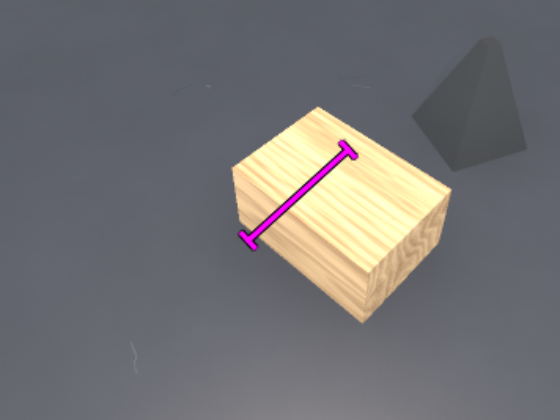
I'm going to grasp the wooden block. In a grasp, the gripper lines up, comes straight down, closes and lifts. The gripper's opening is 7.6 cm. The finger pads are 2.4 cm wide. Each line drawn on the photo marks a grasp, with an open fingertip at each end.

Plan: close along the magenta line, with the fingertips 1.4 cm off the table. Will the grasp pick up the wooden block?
Yes
